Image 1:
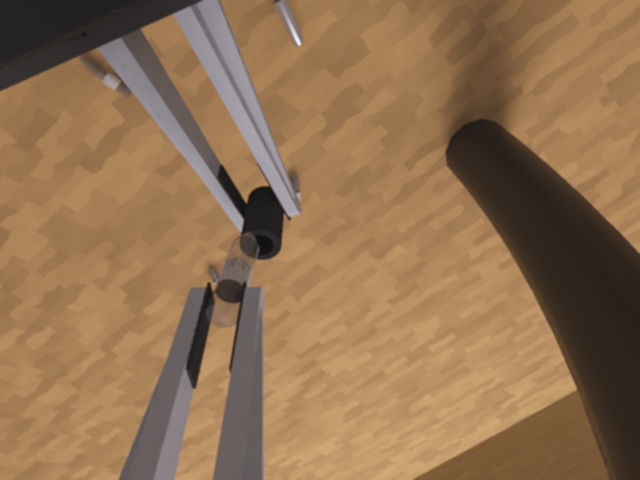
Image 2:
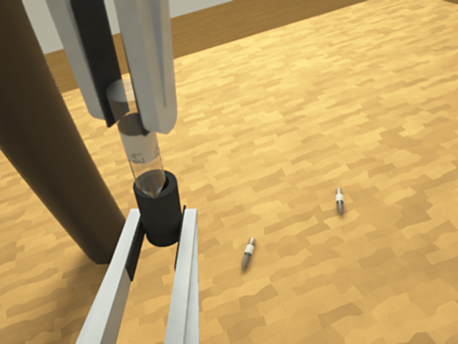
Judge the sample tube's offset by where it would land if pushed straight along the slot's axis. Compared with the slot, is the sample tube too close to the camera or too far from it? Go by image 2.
Too close
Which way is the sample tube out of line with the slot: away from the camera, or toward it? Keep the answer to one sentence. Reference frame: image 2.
It is out of line toward the camera.
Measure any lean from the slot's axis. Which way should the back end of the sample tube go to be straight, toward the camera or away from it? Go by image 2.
Away from the camera, by 8°.
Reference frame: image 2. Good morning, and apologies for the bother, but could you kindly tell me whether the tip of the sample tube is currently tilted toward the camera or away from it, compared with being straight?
Away
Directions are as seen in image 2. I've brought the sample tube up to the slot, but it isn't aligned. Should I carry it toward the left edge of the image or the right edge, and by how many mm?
The right edge, 1.1 mm
